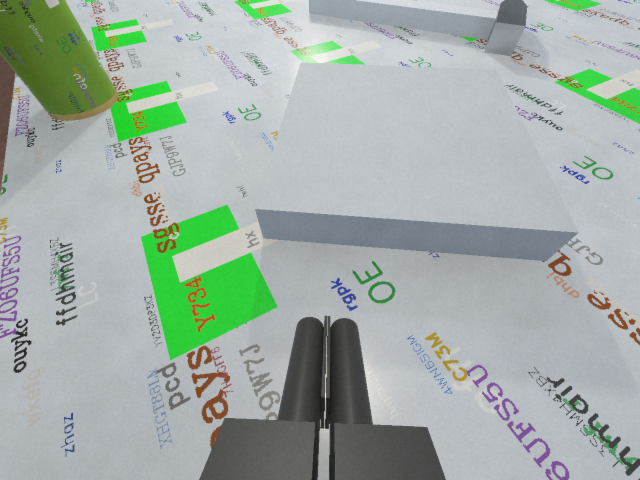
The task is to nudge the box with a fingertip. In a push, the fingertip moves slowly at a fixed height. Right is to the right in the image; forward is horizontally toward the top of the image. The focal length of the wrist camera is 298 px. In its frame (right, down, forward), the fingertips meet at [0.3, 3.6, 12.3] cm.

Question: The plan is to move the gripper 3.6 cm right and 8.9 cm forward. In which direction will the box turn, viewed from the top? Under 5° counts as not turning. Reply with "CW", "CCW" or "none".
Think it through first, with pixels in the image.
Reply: The push goes from [327, 327] to [386, 178].
In the image, it goes mostly up.
The center of mass is at [397, 140].
The push's line passes through the center of mass.
Pushing up, through the center of mass, slides it with almost no turn.
Answer: none

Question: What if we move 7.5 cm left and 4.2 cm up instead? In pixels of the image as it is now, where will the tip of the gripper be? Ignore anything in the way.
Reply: [76, 279]

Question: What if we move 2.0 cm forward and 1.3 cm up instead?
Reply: [326, 269]

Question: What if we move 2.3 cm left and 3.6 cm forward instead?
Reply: [279, 253]

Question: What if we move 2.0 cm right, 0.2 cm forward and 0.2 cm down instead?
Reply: [374, 324]
